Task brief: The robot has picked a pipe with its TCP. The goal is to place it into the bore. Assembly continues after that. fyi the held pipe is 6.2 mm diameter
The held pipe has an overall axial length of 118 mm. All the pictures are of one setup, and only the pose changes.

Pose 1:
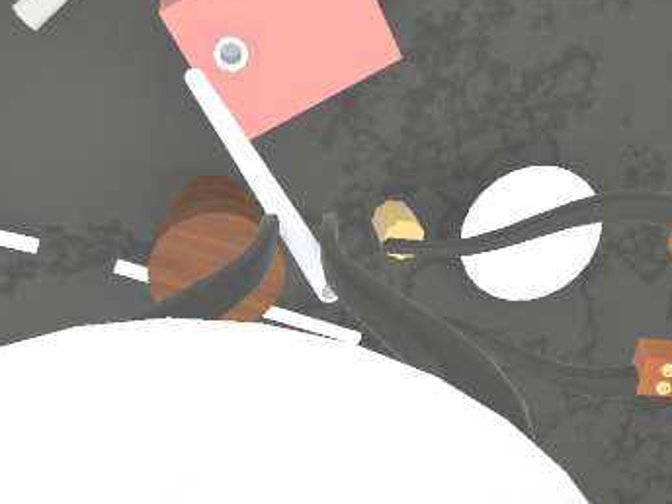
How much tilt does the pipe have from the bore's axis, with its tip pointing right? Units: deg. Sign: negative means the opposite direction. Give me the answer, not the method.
-13
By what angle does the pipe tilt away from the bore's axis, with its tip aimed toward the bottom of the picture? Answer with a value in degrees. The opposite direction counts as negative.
-8

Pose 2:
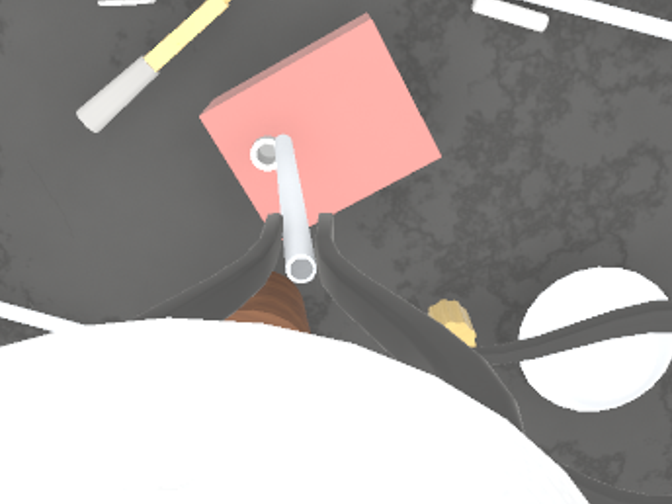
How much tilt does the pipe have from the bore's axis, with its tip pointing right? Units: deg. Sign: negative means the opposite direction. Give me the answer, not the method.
-5
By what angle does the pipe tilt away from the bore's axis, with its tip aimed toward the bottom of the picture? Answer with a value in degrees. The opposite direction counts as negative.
0

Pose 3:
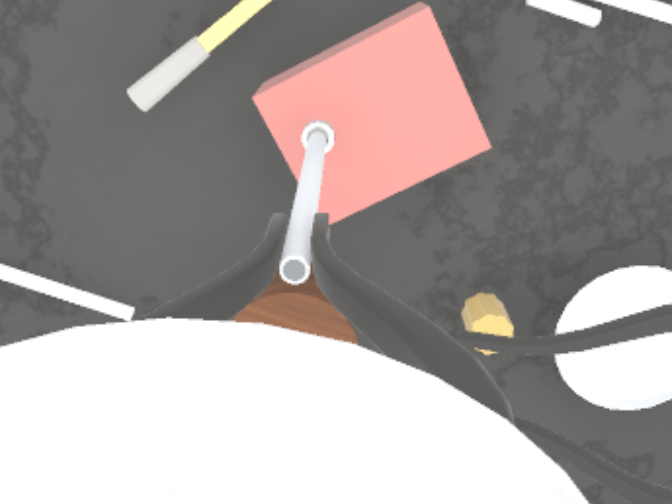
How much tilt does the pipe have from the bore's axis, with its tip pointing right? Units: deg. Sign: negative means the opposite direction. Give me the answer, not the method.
0
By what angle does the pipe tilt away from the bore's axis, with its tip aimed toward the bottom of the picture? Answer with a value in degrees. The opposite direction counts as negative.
0

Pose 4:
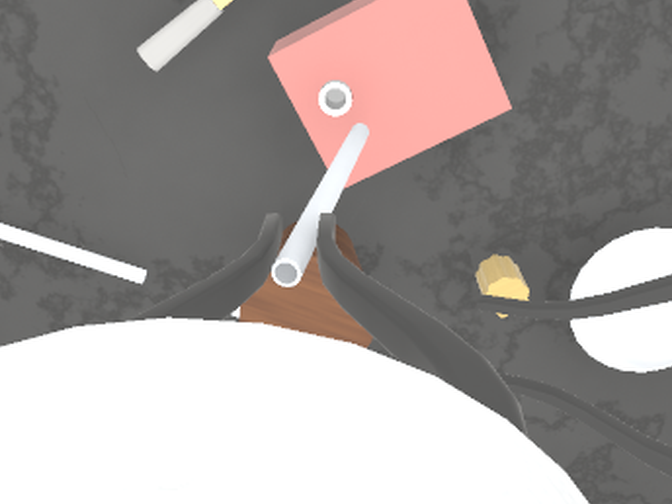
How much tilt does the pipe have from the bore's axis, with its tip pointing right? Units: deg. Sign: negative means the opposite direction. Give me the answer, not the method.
+8
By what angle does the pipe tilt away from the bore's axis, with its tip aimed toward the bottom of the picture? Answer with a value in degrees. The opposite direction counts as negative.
+1

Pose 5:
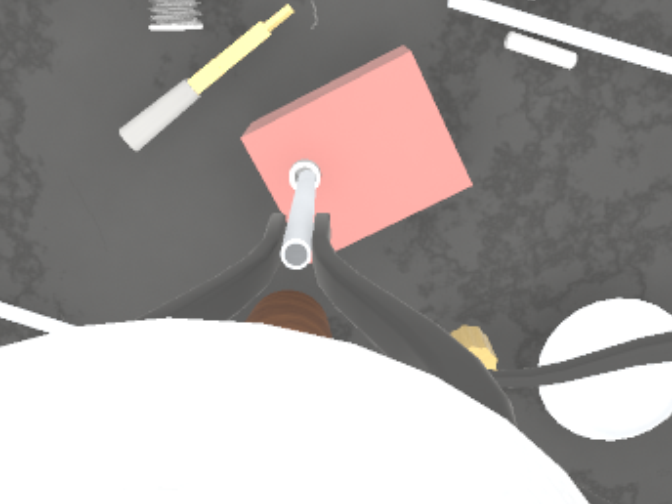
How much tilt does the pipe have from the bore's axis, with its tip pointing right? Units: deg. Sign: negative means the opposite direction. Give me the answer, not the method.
-1
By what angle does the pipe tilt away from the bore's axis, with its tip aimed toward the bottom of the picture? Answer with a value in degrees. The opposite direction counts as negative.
+6

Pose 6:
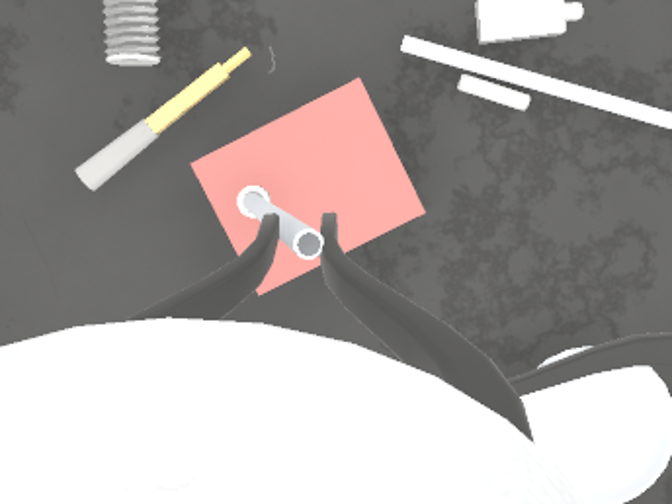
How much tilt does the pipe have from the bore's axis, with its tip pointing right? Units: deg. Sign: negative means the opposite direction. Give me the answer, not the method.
-13
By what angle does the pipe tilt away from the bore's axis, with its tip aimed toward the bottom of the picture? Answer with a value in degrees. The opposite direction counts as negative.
-2

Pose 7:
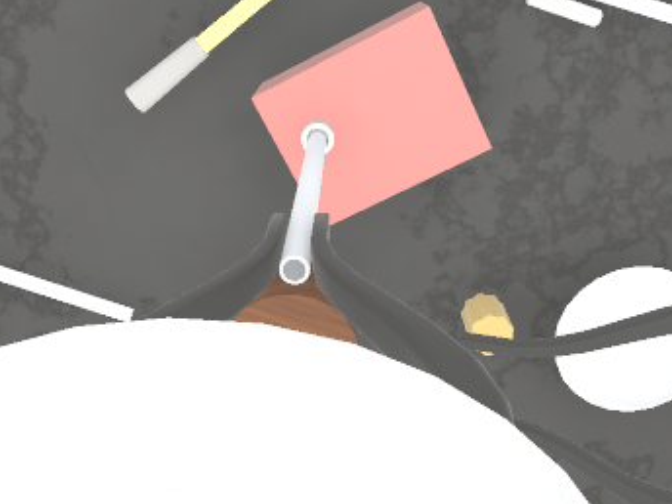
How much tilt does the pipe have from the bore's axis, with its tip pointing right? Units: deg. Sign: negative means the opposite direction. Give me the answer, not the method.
0
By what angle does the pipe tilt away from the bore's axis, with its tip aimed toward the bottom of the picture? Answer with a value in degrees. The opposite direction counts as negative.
0

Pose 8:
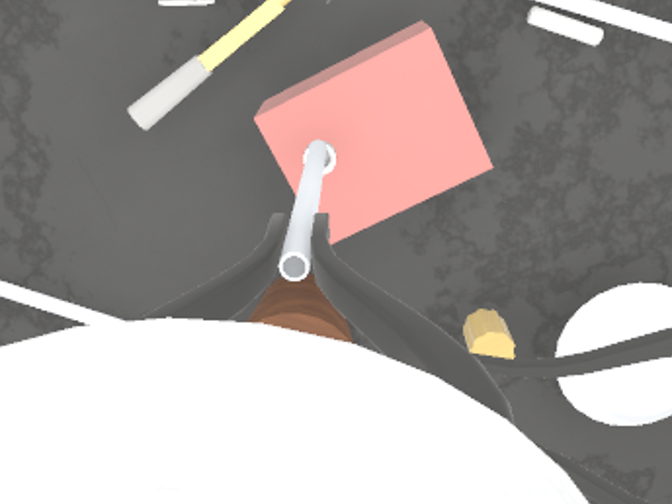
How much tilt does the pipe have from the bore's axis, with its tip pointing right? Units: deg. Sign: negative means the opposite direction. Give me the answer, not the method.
0
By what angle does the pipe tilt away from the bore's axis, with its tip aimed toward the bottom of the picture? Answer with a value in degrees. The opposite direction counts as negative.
+2
